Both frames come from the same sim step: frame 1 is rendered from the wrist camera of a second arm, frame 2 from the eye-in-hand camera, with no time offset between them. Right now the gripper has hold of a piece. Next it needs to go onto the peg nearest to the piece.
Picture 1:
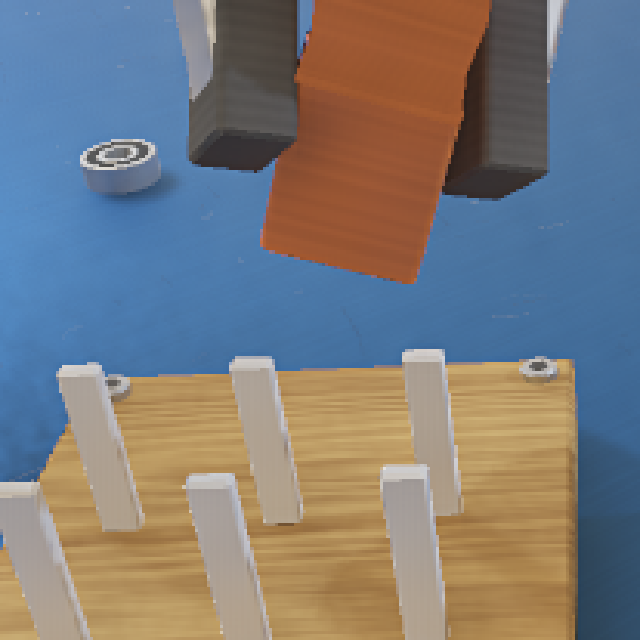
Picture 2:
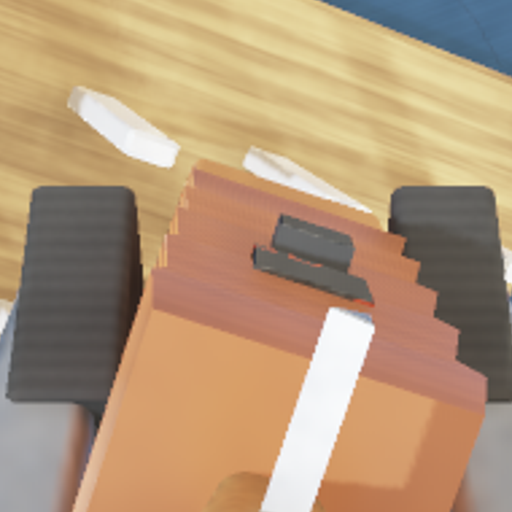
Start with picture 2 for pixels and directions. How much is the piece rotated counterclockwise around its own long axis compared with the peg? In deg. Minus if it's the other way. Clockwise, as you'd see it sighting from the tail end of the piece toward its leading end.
3

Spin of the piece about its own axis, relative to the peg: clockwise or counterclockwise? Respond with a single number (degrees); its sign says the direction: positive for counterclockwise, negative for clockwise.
3

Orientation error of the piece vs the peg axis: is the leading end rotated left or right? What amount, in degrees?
19° right

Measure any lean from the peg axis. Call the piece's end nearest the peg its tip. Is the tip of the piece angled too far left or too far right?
Too far right

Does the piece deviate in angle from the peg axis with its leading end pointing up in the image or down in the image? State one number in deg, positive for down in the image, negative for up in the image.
7

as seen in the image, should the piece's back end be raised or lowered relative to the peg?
it should be lowered.

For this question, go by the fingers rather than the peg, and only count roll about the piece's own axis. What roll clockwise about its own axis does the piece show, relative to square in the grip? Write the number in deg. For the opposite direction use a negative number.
18

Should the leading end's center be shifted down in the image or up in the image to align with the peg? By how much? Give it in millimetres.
3.8 mm up
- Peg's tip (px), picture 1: x=402, y=469
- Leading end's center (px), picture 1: x=343, y=239
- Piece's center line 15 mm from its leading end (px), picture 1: x=374, y=108
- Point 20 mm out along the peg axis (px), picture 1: x=380, y=316
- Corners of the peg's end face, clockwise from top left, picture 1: x=384, y=466, x=422, y=464, x=421, y=472, x=383, y=474
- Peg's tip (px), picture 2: x=152, y=149
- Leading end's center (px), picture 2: x=264, y=262
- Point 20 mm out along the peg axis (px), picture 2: x=213, y=196
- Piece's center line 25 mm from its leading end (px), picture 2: x=264, y=326
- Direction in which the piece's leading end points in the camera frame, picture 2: [0.00, -0.16, 0.99]
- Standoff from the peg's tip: 27.8 mm
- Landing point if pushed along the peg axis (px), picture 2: x=172, y=186
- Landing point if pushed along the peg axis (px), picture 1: x=377, y=456

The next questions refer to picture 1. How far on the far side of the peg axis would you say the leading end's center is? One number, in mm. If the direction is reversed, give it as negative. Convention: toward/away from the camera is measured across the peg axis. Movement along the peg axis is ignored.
3.4
